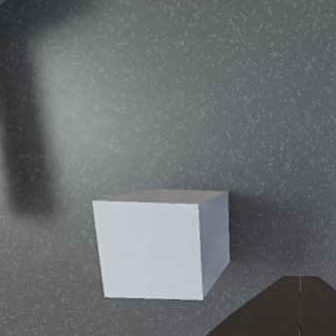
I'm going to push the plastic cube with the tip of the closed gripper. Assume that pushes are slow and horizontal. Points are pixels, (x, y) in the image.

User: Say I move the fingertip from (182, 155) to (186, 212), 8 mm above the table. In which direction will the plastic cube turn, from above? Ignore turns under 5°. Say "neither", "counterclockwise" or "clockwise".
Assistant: neither
